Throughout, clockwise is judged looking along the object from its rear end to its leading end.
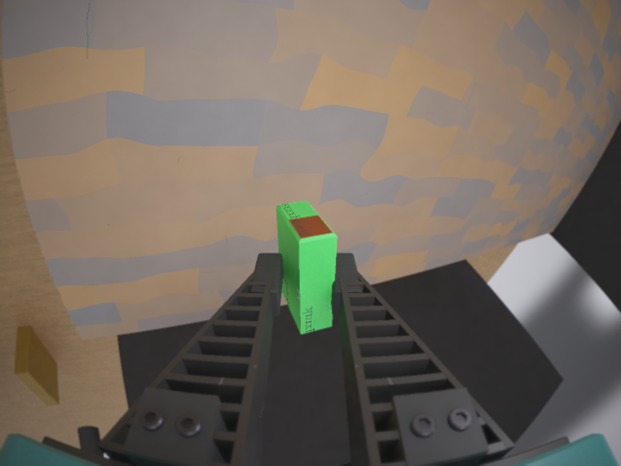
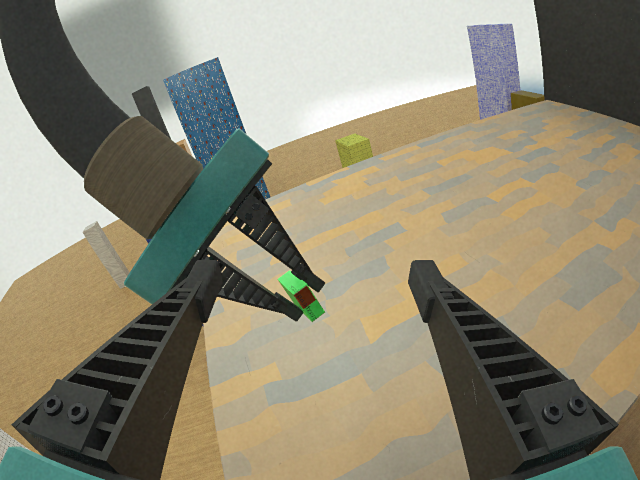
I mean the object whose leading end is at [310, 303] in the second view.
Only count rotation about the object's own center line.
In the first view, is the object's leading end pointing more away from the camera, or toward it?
away
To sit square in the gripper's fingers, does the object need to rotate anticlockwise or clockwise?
clockwise
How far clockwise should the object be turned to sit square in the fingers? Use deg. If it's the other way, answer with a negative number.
19.0
